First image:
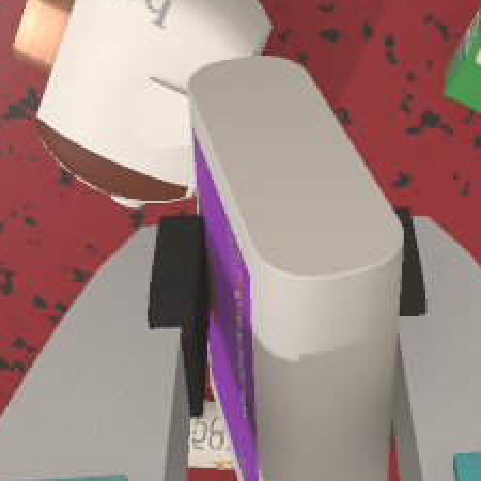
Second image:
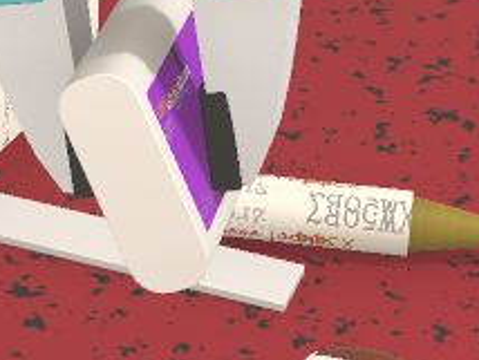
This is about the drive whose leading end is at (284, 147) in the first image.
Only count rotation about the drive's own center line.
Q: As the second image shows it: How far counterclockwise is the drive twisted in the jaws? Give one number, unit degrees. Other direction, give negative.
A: 15
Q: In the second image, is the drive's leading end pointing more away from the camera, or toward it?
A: Toward
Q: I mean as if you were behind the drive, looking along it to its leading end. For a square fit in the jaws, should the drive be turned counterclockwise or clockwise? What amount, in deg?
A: Counterclockwise, 15°
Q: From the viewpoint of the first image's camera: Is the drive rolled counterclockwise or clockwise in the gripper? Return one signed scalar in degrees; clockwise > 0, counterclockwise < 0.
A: -15
